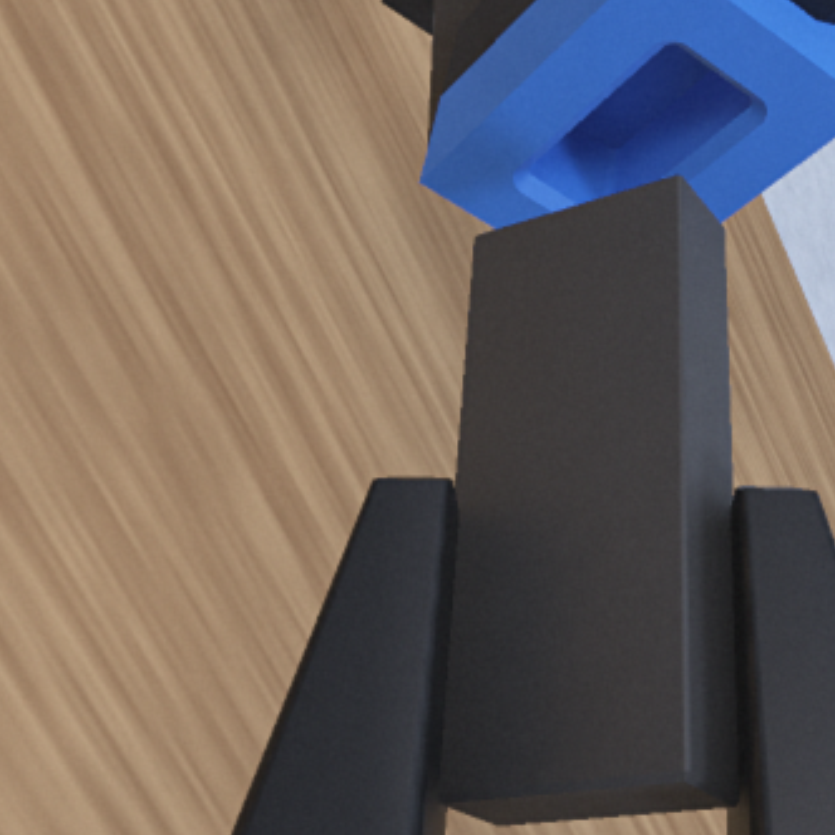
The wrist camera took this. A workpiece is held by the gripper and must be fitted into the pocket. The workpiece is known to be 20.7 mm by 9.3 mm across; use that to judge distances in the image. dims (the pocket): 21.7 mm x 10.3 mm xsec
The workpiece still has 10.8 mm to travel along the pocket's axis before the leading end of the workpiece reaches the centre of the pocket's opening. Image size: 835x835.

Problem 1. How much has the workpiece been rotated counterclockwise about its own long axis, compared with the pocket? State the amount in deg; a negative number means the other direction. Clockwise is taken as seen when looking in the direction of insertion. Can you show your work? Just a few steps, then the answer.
Across its tip, its midline runs from (504, 255) to (698, 199)
Matched to the pocket, that would run from (533, 273) to (670, 177)
So it's rolled about 23° clockwise
Final answer: -23

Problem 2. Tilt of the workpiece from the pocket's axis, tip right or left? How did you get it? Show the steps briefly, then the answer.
Tip at (598, 228)
30 mm back along its center line: (590, 546)
If it were straight, that would be at (561, 512)
The difference has a component of 33.6 px right
At about 13.07 px/mm, that's 33.6 / 13.07 = 2.6 mm
Its back end leans asin(2.6 / 30) = 5° that way, so its tip points left
Final answer: Left

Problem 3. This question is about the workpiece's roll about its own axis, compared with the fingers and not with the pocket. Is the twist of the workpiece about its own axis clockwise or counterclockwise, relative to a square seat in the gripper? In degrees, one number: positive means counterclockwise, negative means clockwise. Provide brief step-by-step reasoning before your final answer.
Across its tip, its midline runs from (504, 255) to (698, 199)
Square in the fingers, that would run from (488, 226) to (708, 230)
So it's rolled about 29° counterclockwise
Final answer: 29

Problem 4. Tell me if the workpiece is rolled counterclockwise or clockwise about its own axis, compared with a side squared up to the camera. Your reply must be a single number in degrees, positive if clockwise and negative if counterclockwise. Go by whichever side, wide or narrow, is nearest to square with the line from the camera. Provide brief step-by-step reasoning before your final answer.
Across its tip, its midline runs from (504, 255) to (698, 199)
Square to the camera, that would run from (488, 226) to (708, 230)
So it's rolled about 29° counterclockwise
Final answer: -29

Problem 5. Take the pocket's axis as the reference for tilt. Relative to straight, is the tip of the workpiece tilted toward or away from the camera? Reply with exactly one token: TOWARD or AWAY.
TOWARD
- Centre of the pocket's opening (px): (635, 147)
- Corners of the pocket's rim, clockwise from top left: (523, 180), (669, 50), (756, 111), (605, 232)
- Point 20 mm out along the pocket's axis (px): (617, 307)
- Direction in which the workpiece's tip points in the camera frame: [0.04, -0.85, 0.52]
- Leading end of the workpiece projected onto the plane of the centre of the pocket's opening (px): (608, 146)
